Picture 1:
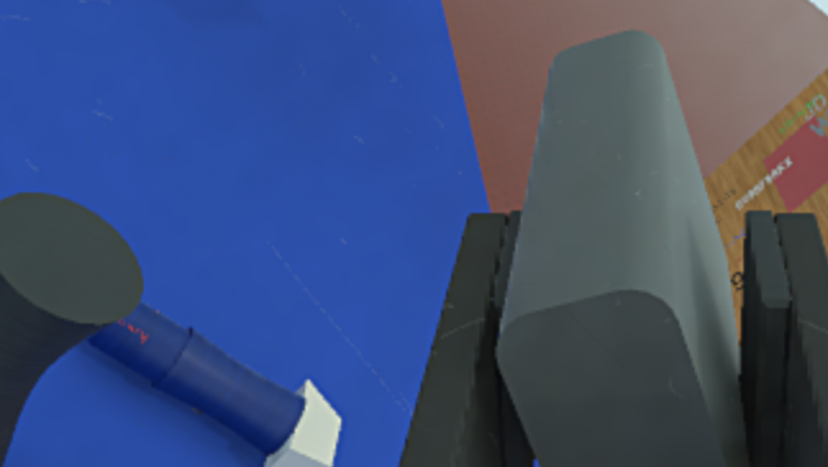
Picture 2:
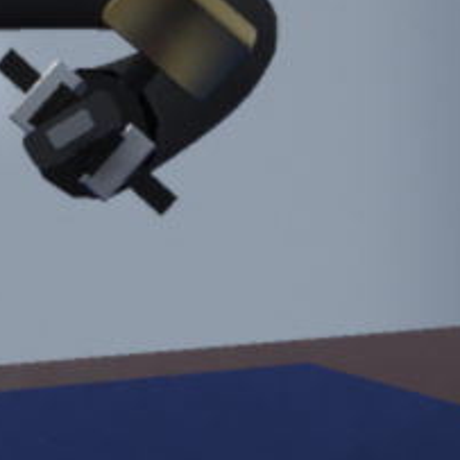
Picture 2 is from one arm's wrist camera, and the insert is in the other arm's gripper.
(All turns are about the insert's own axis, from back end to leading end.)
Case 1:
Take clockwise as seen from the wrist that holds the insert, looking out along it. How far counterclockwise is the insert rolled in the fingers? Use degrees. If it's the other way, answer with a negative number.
+17

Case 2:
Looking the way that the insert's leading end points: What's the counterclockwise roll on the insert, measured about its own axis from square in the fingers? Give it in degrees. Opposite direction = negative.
+17
